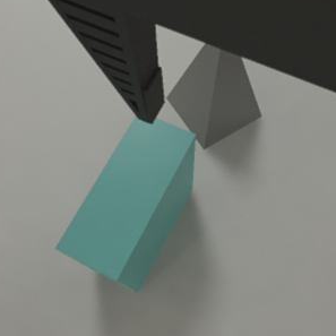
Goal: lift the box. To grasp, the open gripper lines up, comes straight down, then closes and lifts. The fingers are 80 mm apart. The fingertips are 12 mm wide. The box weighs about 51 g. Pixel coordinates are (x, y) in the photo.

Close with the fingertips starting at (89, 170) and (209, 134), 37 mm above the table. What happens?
It slips out as the fingers close.
